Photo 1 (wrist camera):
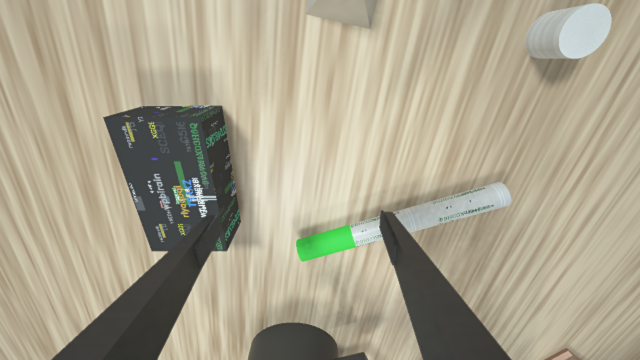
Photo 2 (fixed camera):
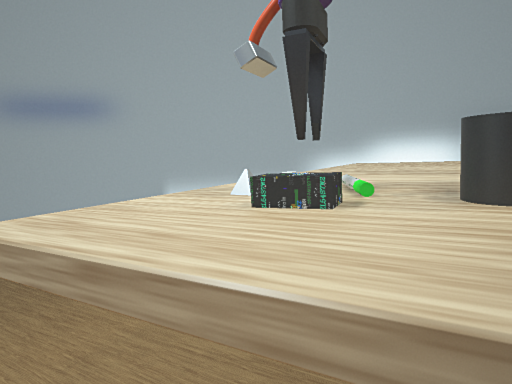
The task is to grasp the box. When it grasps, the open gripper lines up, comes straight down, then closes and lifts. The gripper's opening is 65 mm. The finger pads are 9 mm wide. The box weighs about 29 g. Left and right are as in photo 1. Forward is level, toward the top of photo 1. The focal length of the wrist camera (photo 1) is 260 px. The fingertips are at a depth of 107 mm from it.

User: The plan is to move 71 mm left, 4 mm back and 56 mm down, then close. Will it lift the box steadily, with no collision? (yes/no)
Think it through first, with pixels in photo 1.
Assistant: Open fingertips: [137, 174] and [243, 172]
Their height above the table: 10 mm
Way in: clear.
The fingers overlap it by 21 mm from their tips.
Width at the pads: 45 mm
Once gripped, the pads press on it head-on.
Weight: about 29 g
Center of mass: [186, 180], 2 mm horizontally from the middle of where it's gripped
The pads can hold that.
Answer: yes
